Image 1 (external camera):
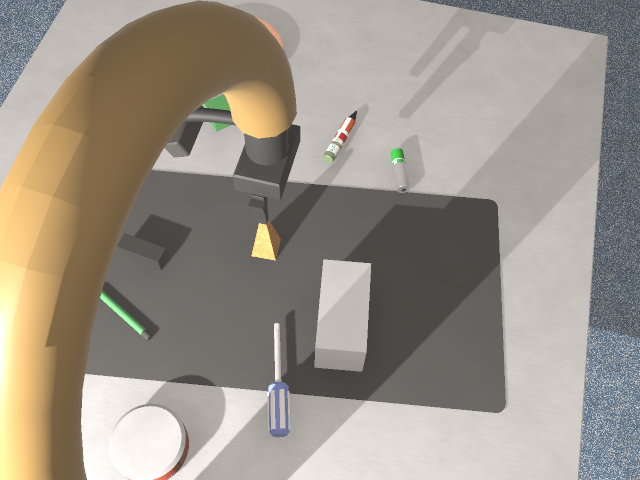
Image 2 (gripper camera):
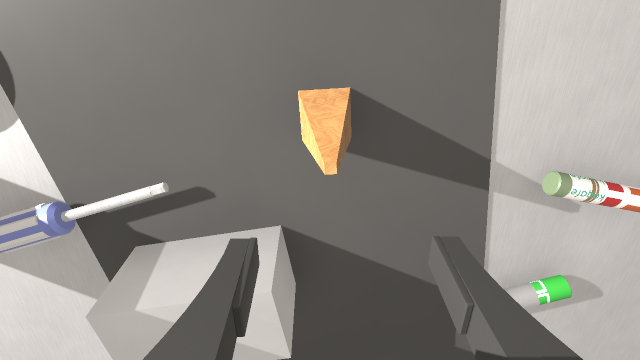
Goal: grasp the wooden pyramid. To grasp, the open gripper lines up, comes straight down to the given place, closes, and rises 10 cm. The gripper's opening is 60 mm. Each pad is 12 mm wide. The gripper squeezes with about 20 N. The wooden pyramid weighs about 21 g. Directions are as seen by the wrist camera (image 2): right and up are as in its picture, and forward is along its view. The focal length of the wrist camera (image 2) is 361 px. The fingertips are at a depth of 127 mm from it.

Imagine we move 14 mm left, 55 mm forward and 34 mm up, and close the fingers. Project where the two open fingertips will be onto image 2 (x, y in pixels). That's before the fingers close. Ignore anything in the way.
(249, 160) and (369, 160)

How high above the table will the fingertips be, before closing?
62 mm

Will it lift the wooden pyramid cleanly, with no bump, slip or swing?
Yes

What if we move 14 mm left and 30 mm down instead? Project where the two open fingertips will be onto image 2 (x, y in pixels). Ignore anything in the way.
(219, 335) and (390, 333)

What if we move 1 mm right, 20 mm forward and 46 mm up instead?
(270, 127) and (418, 126)
